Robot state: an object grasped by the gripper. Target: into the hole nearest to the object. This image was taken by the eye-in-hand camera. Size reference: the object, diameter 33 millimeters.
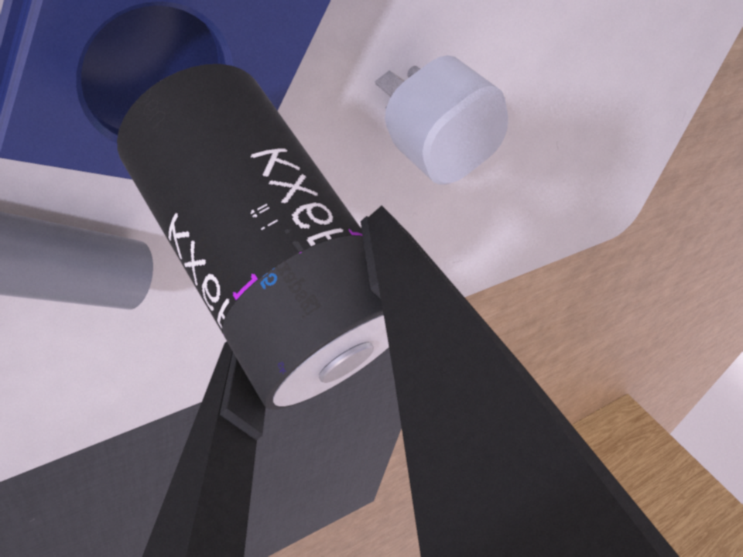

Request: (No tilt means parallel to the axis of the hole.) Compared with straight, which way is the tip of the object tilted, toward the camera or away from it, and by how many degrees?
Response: Toward the camera, 16°
